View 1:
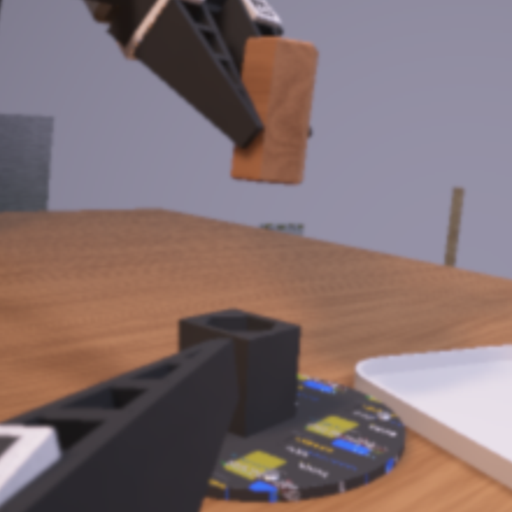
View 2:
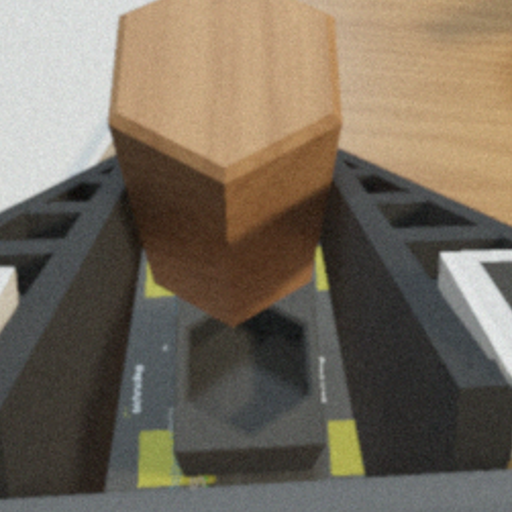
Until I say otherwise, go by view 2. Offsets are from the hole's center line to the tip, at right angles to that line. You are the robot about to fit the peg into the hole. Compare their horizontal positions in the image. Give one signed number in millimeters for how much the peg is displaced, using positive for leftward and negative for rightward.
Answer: +3.1 mm
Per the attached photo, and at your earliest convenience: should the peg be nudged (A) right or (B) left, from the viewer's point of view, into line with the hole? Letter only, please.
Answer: A
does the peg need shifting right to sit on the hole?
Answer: yes
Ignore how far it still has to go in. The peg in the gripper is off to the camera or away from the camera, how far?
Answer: Away from the camera, 6.0 mm.
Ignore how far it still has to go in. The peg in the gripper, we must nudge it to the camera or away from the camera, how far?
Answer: To the camera, 6.0 mm.
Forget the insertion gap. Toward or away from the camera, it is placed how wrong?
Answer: Too far away from the camera
